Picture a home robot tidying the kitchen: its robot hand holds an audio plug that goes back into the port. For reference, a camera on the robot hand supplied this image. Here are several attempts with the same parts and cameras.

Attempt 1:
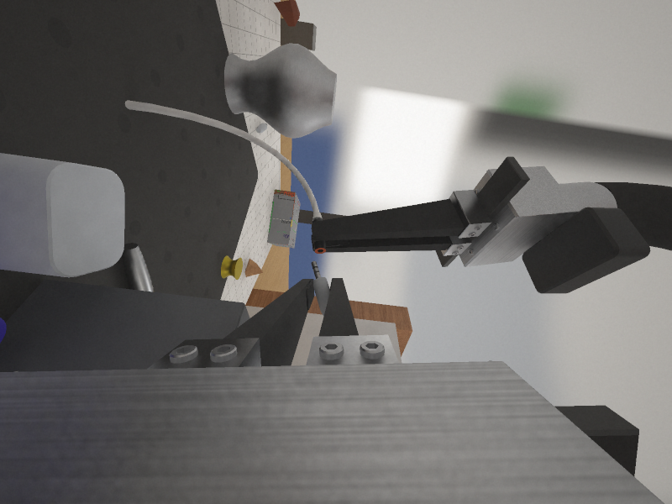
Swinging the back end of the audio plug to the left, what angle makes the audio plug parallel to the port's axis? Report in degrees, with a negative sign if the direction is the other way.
11.5
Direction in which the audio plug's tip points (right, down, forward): [-0.31, -0.82, 0.48]

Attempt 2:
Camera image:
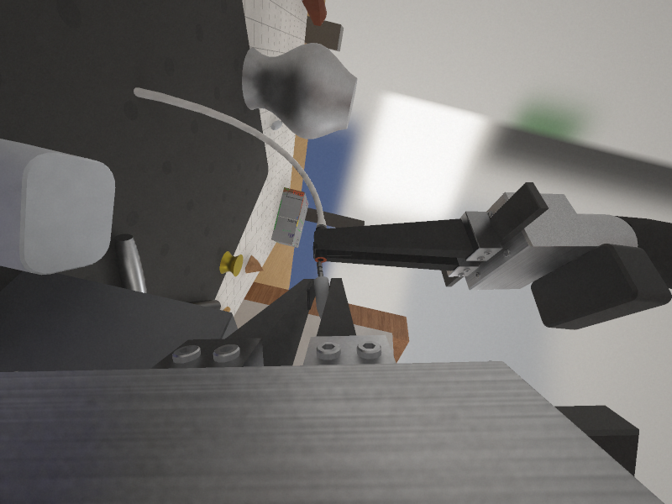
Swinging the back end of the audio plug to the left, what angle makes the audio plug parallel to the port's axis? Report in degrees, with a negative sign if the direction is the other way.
6.8
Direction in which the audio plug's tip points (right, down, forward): [-0.14, -0.79, 0.60]

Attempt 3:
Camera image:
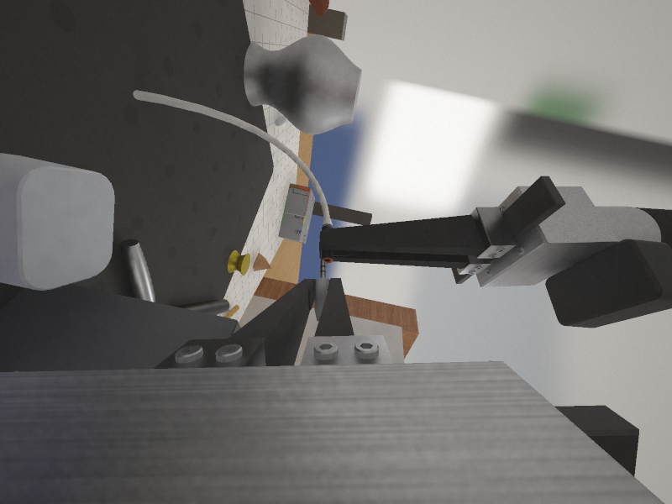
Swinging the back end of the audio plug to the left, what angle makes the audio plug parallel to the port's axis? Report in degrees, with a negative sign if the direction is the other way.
0.0
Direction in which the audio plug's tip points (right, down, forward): [-0.02, -0.88, 0.48]

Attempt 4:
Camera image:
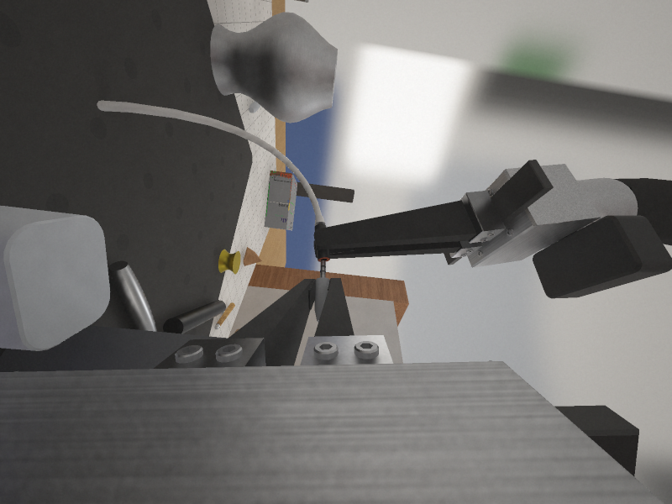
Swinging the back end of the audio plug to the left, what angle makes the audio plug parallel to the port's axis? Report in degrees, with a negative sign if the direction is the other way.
-6.2
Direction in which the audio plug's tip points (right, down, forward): [-0.02, -0.86, 0.51]

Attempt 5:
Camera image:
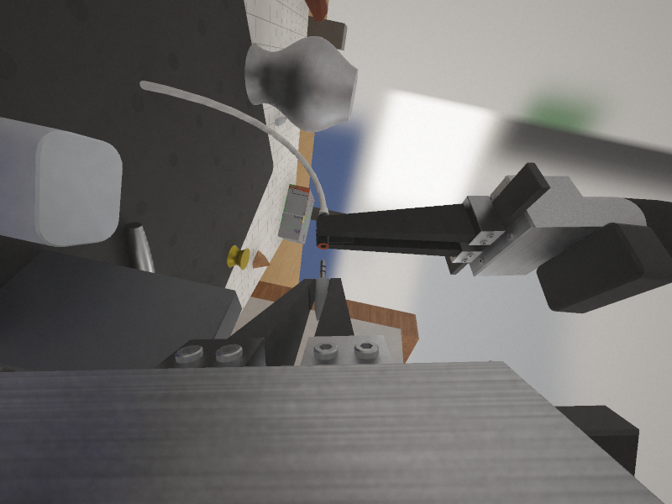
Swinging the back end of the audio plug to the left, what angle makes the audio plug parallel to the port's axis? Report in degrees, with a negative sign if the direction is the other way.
0.0
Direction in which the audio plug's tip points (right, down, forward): [-0.02, -0.86, 0.51]

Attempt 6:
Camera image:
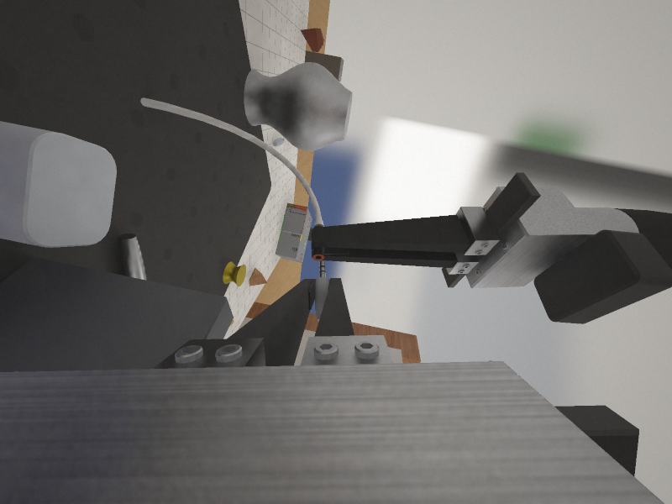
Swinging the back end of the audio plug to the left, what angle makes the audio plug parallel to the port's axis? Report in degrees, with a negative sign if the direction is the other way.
0.8
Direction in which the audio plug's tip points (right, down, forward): [-0.04, -0.83, 0.56]

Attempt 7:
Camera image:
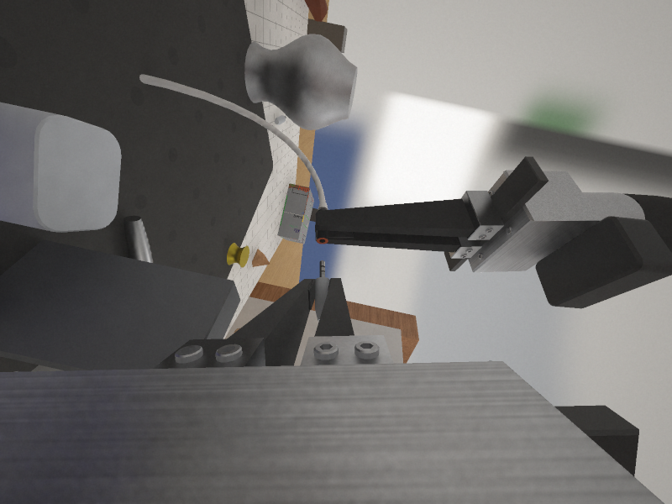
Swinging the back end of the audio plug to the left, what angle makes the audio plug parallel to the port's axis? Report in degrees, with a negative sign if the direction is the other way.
1.5
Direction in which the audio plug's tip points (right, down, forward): [-0.05, -0.84, 0.55]

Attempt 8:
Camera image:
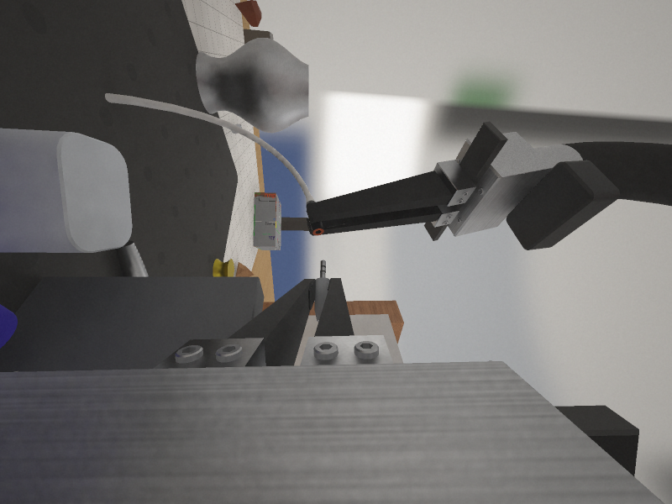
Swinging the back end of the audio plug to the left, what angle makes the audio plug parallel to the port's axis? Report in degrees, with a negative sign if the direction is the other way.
-13.4
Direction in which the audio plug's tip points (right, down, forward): [-0.02, -0.86, 0.51]
